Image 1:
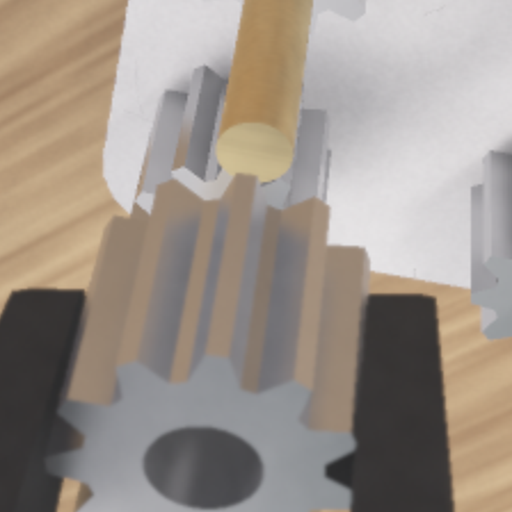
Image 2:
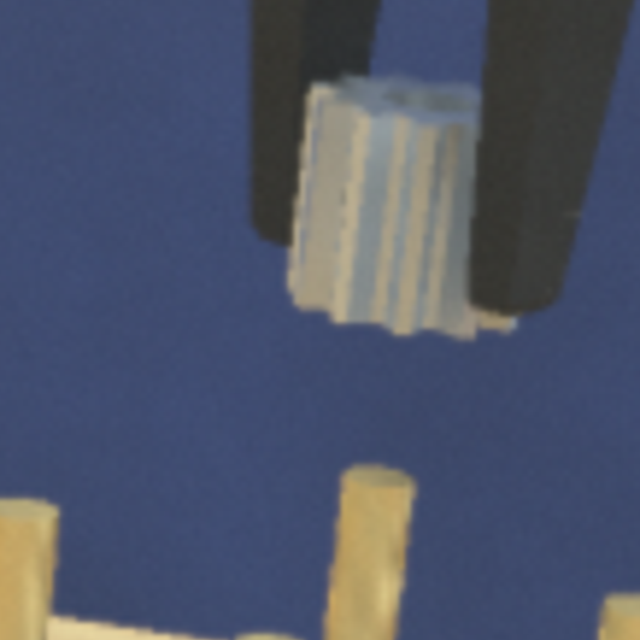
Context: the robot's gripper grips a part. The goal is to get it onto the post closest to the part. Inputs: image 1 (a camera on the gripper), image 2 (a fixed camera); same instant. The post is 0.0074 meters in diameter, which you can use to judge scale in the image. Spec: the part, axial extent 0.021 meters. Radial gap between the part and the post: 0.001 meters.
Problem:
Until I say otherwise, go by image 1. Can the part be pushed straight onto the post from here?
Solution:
Yes. It's lined up and straight, so slide it straight on.
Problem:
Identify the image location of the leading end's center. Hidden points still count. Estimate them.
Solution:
(233, 281)
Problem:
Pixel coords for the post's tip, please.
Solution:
(254, 152)
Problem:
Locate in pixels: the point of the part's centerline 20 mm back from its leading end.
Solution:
(205, 457)
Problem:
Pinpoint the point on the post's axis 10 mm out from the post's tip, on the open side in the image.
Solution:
(243, 221)
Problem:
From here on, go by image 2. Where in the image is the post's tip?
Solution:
(379, 477)
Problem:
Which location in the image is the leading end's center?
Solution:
(404, 305)
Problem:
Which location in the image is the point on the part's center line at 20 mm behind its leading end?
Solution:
(428, 112)
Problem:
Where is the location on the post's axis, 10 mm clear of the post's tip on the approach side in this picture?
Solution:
(391, 384)
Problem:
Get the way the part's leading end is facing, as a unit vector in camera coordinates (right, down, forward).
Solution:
[-0.10, 0.91, 0.41]
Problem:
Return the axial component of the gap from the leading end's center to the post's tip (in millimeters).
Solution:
18.3 mm
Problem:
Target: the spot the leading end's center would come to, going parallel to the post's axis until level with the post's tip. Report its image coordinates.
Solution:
(382, 476)
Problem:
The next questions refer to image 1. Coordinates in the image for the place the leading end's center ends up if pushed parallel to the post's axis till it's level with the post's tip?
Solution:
(254, 149)
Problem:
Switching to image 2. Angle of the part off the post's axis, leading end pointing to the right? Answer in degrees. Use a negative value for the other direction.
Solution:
0
